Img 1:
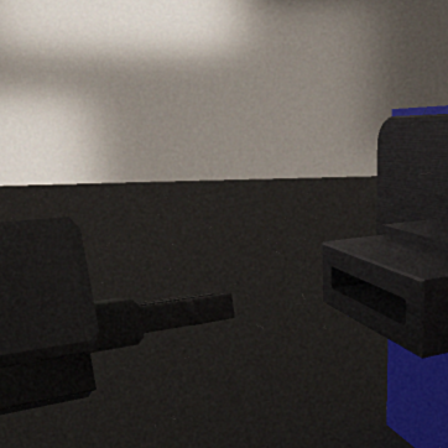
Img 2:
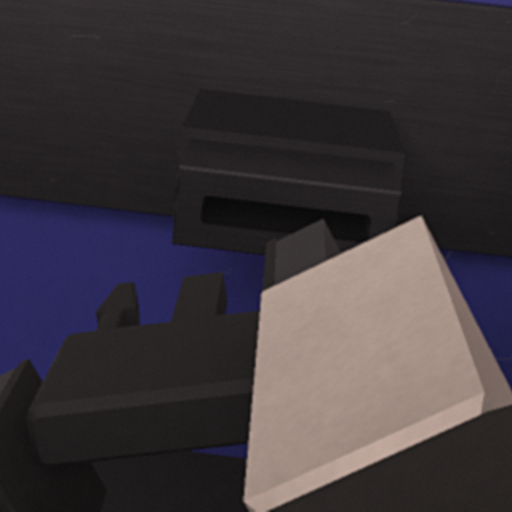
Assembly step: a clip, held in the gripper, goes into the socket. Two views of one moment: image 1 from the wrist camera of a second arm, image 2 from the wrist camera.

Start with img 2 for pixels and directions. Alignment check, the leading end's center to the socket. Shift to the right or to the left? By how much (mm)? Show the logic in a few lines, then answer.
Leading end at (205, 287), socket at (285, 219)
Gap along the axis ≈ 27.7 mm
Pushed straight in, it lands at (222, 217)
Its miss has a component of 62.3 px to the left
Scale that way ≈ 5.85 px/mm
Offset = 62.3 / 5.85 = 10.6 mm
Final answer: Right, 10.6 mm

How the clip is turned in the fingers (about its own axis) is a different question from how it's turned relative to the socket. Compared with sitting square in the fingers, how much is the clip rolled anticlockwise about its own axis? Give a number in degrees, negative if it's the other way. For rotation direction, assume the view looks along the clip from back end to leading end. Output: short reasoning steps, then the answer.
Across its leading end, its midline runs from (117, 298) to (294, 276)
Square in the fingers, that would run from (127, 325) to (285, 248)
So it's rolled about 19° clockwise
Final answer: -19

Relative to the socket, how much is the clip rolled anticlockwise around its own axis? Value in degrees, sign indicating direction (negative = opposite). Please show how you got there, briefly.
Across its leading end, its midline runs from (117, 298) to (294, 276)
Matched to the socket, that would run from (116, 276) to (295, 298)
So it's rolled about 15° anticlockwise
Final answer: 15

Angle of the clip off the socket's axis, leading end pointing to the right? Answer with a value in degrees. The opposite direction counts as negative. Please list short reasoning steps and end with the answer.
Leading end at (205, 287)
30 mm back along its center line: (179, 404)
If it were straight, that would be at (177, 404)
The difference has a component of 2.1 px to the right
At about 9.03 px/mm, that's 2.1 / 9.03 = 0.2 mm
Its back end leans asin(0.2 / 30) = 0° that way
Final answer: 0
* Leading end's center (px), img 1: (214, 304)
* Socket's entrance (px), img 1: (364, 293)
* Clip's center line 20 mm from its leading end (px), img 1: (108, 321)
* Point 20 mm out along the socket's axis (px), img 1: (270, 308)
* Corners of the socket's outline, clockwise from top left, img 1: (330, 265), (406, 299), (405, 326), (331, 288)
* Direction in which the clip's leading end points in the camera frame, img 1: [0.90, -0.15, 0.41]
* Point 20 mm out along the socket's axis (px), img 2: (282, 267)
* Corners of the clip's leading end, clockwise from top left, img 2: (115, 283), (292, 261), (297, 291), (120, 313)
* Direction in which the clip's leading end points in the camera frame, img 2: [0.03, -0.16, 0.99]
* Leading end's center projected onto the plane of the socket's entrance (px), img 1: (339, 285)
